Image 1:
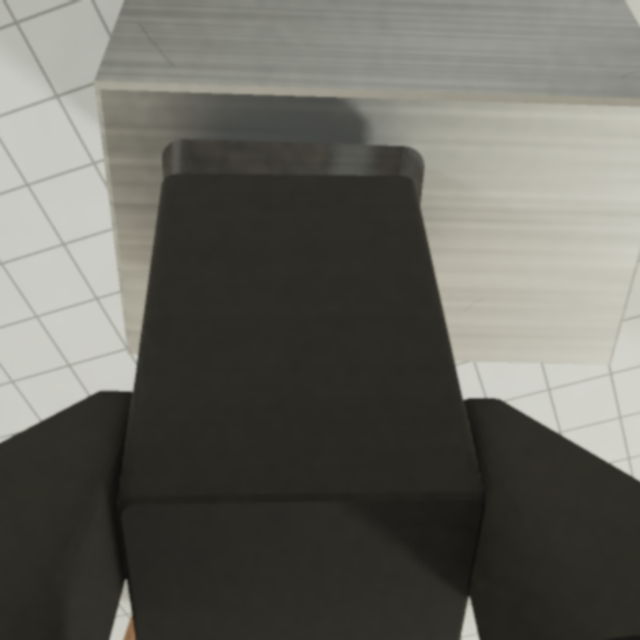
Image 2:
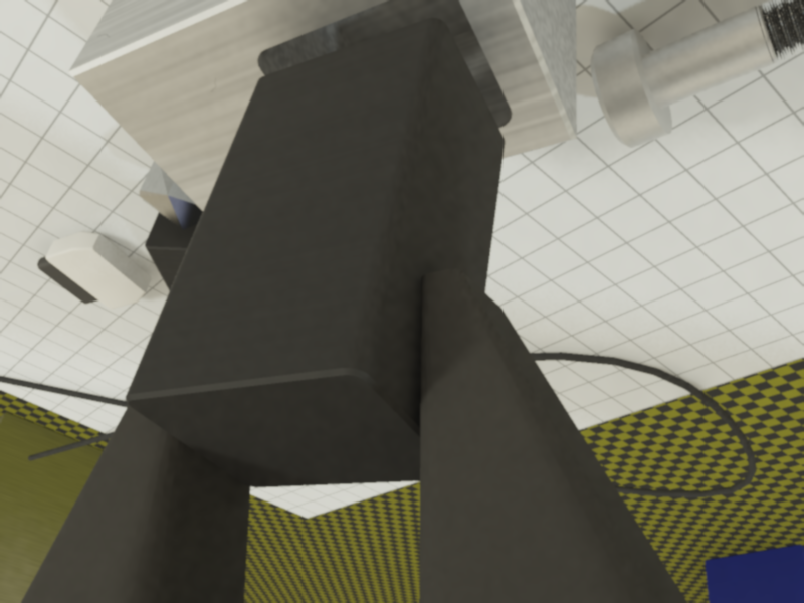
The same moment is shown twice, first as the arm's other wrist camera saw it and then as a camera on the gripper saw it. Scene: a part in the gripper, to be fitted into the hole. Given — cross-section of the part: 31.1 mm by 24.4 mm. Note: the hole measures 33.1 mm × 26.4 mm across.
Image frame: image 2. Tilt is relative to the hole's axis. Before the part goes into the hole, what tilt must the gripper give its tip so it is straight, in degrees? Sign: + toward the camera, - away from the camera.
-2°
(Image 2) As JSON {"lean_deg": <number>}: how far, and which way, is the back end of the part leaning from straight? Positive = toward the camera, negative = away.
{"lean_deg": -2}
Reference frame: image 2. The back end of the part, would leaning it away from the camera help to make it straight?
No
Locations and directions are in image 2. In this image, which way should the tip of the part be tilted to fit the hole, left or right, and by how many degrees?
Left, 2 degrees
